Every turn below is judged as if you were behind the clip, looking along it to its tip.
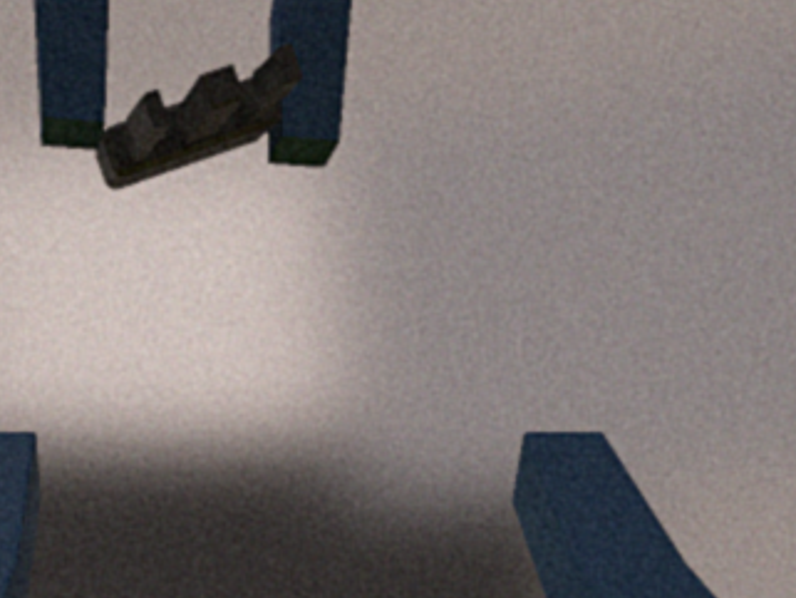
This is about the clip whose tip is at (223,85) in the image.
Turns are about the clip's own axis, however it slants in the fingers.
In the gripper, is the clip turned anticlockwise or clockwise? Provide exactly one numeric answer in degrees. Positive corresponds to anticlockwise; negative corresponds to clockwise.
-23
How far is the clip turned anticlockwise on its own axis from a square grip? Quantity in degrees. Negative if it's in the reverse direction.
-23
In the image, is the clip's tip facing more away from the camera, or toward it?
Toward
